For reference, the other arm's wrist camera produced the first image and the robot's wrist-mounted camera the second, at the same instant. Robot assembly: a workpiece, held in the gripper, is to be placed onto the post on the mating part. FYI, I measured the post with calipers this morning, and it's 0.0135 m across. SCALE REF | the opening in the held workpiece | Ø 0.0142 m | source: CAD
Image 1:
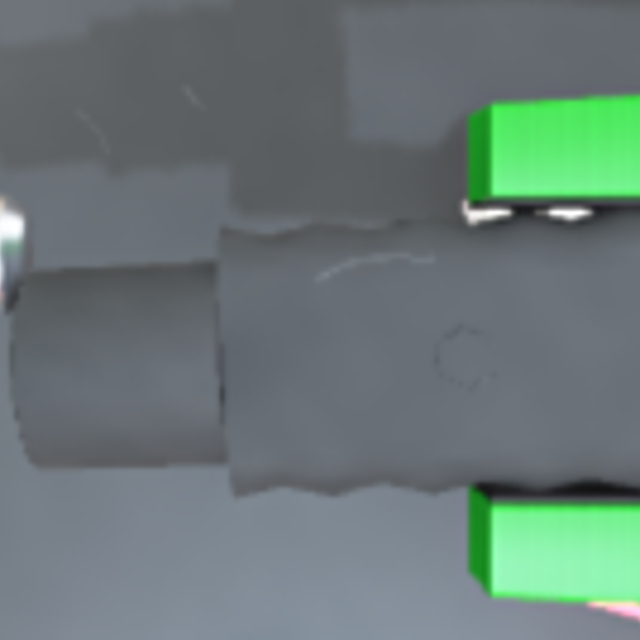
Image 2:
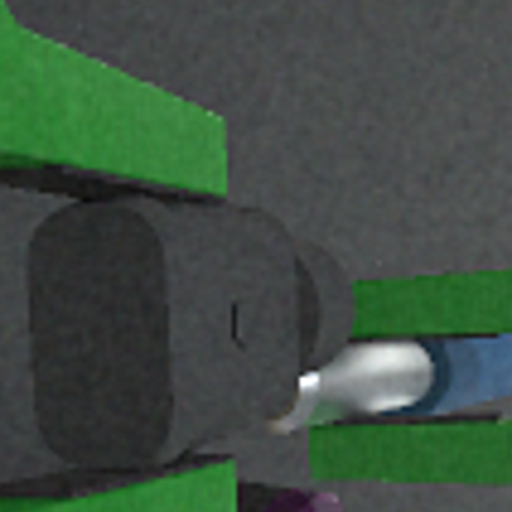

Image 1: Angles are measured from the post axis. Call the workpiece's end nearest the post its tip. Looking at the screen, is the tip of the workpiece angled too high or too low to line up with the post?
Too low
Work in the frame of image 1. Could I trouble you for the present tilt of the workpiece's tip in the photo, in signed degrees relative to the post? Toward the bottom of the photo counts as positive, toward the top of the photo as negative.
+3°
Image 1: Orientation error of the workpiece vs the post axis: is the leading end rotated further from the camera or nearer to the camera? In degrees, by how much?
8° further
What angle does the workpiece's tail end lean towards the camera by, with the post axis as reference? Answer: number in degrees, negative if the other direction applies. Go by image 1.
8
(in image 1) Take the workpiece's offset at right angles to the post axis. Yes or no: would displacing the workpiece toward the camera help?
No
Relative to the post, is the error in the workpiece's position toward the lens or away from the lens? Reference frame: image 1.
Toward the lens
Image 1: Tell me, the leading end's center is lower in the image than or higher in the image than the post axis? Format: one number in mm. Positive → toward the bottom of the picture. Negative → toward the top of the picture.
12.6
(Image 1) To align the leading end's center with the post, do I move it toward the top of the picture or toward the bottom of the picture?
up
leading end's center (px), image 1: [38, 369]
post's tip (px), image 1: [26, 254]
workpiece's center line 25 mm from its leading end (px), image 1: [267, 359]
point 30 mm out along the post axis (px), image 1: [296, 254]
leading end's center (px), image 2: [284, 307]
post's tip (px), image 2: [270, 390]
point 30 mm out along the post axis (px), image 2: [174, 403]
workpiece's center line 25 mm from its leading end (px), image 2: [232, 315]
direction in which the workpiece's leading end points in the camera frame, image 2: [0.05, -0.07, 1.00]
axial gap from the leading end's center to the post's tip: 1.7 mm
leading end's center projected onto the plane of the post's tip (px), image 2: [288, 307]
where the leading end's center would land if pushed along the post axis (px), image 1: [22, 369]
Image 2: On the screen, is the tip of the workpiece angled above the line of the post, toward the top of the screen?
Yes
